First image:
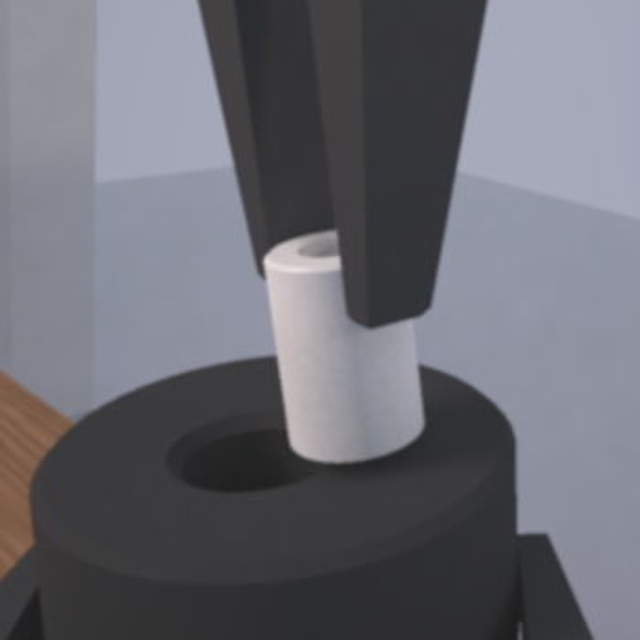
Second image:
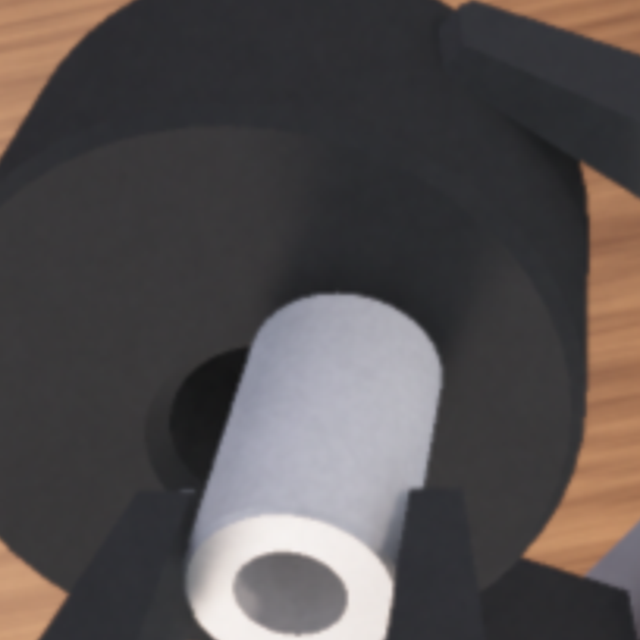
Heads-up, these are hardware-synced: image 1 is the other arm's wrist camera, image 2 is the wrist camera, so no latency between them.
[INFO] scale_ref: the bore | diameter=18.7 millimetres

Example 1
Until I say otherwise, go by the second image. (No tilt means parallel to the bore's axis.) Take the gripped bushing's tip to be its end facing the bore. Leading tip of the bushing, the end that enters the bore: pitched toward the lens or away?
Toward the lens
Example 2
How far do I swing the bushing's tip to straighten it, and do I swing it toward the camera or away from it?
4.1°, away from the camera
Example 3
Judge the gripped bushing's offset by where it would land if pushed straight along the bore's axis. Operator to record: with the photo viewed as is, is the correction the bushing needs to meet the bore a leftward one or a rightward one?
Leftward
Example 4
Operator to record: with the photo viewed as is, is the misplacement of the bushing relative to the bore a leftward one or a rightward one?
Rightward
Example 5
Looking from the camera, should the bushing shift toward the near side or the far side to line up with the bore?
Far side
